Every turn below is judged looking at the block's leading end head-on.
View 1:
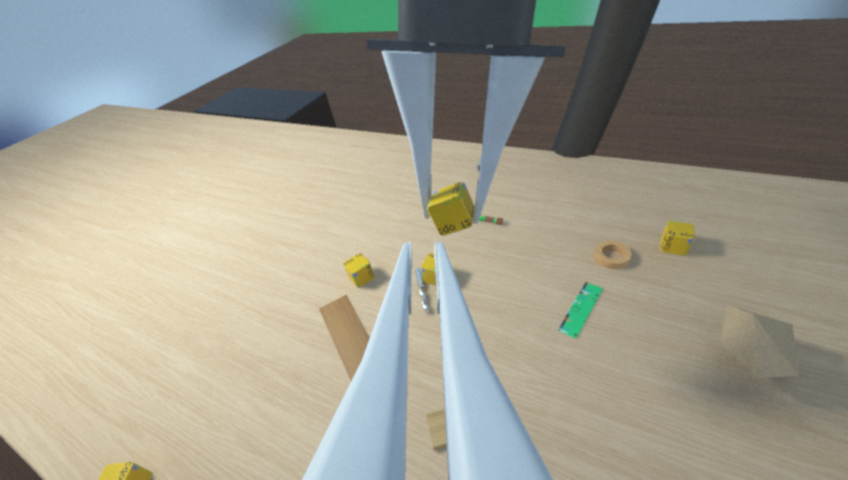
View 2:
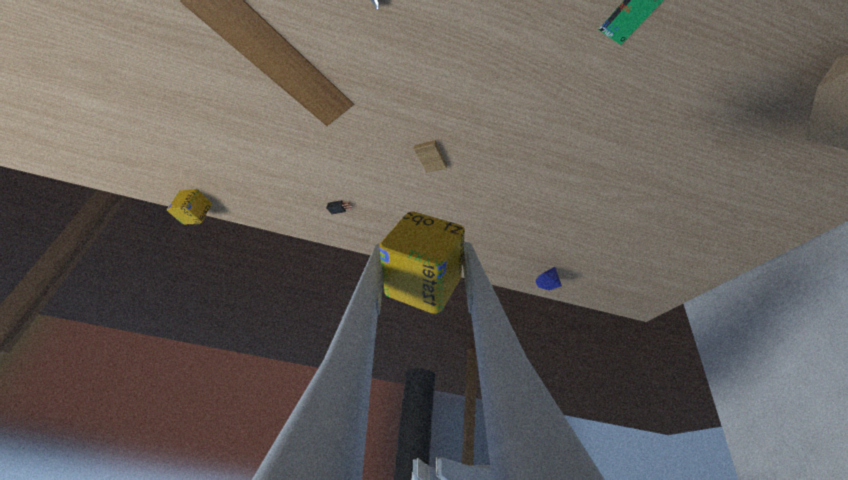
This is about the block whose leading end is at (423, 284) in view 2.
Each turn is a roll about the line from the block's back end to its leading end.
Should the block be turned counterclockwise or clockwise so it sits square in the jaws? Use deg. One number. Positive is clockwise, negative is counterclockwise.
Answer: 27
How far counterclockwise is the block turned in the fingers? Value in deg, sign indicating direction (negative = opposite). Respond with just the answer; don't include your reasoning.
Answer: 27
